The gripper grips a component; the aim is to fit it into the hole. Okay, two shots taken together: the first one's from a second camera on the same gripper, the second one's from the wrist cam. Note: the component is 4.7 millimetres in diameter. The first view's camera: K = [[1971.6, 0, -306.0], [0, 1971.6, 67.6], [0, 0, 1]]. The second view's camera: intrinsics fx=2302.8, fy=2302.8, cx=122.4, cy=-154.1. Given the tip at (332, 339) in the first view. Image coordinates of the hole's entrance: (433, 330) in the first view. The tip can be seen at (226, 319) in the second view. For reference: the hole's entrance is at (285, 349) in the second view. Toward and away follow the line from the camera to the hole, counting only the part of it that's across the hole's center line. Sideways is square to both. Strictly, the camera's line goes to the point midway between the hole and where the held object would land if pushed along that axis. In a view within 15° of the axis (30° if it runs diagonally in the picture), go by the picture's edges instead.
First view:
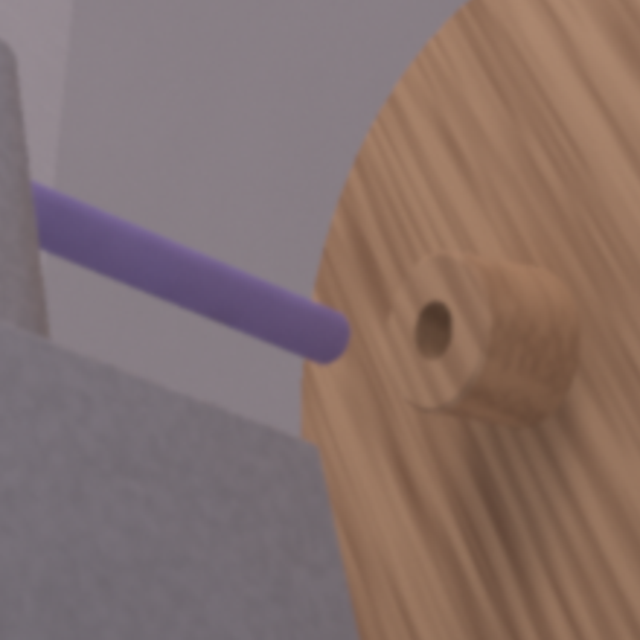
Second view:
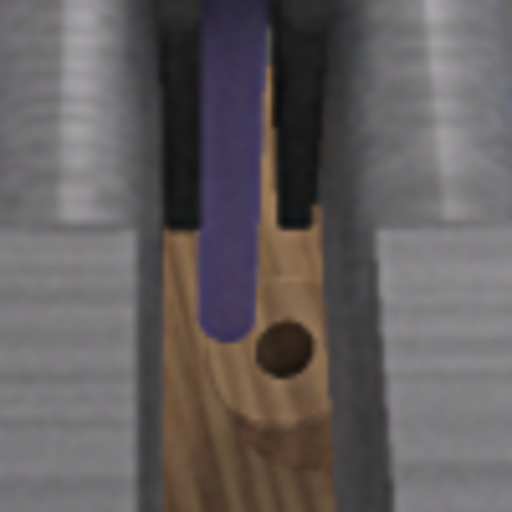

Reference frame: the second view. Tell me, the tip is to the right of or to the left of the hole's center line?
left
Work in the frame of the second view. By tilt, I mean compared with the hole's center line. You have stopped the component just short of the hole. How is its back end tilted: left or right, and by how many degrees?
Right, 15°
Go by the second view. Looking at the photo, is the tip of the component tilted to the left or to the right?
To the left.
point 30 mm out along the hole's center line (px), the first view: (108, 272)
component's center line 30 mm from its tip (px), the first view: (62, 226)
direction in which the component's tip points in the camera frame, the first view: [0.83, 0.35, 0.43]
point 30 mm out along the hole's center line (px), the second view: (180, 173)
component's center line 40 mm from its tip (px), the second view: (231, 41)
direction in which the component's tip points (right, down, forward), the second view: [0.03, 0.62, 0.78]
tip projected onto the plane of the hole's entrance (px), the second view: (253, 362)
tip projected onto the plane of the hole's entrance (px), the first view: (416, 354)
